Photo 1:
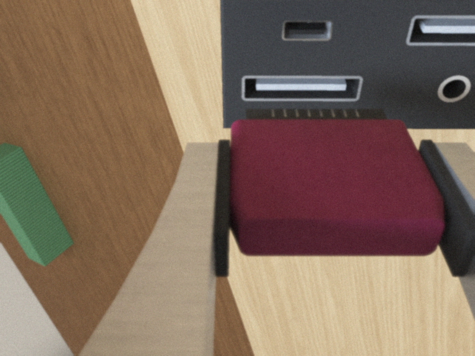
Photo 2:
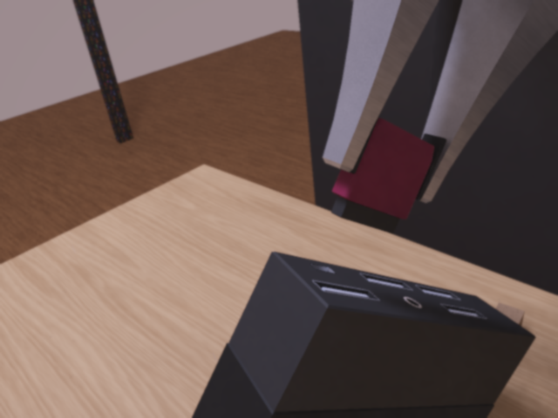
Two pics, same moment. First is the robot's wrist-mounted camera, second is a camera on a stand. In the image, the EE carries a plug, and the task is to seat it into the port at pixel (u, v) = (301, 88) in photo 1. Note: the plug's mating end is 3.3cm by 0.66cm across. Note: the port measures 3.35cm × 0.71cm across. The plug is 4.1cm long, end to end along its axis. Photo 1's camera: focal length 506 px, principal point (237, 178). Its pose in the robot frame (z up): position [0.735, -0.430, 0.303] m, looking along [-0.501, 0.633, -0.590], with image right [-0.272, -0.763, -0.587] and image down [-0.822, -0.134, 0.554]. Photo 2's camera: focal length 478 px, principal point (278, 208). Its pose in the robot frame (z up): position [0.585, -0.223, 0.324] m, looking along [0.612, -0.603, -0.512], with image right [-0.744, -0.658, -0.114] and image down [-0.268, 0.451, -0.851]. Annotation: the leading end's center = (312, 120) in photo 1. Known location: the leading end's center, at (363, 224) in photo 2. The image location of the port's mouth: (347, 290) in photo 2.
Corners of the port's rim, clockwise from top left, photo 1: (244, 78), (360, 78), (356, 98), (244, 98)
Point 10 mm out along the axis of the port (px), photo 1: (304, 108)
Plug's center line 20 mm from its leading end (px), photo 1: (323, 168)
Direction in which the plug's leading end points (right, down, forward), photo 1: [0.00, -0.60, 0.80]
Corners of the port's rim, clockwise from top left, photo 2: (313, 281), (368, 291), (378, 299), (323, 290)
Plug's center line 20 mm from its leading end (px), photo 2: (381, 179)
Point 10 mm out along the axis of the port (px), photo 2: (358, 270)
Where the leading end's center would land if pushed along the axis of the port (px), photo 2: (334, 279)
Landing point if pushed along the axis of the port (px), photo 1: (302, 62)
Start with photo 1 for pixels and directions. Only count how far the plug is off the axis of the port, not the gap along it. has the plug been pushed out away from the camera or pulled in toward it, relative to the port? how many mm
pulled in toward the camera, 9 mm
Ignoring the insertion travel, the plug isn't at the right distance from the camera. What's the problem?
It's too close to the camera.
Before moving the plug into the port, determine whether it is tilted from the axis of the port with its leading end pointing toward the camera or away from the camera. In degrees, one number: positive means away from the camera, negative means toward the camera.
6
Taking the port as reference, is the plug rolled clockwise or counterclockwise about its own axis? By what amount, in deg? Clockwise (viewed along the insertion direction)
0°
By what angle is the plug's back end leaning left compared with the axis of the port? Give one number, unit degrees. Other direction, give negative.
-2
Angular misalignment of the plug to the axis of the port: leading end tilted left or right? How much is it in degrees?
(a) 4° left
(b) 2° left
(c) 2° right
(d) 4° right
b
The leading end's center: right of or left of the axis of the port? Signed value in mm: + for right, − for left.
2
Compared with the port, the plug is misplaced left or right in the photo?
Right
